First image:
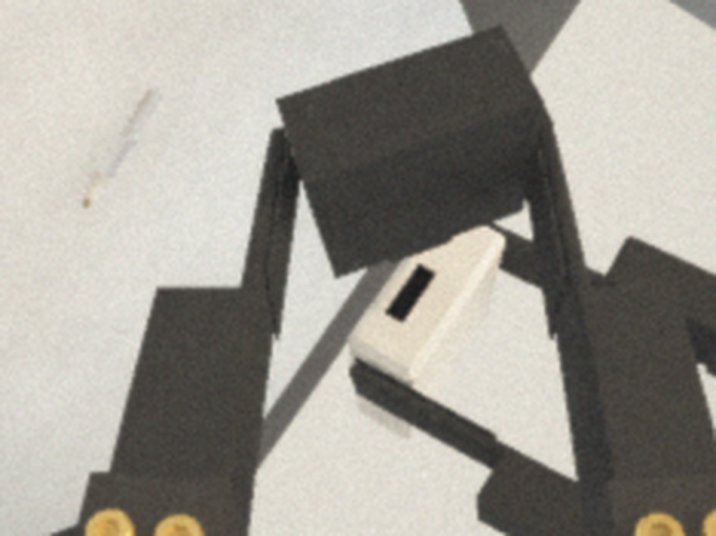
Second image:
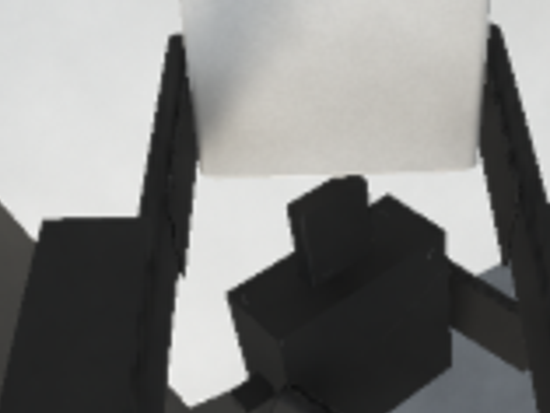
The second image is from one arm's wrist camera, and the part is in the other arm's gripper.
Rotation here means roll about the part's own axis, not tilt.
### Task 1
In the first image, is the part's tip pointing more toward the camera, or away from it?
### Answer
Away
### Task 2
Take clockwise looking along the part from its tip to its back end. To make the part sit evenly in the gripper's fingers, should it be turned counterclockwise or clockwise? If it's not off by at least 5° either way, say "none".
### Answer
Counterclockwise
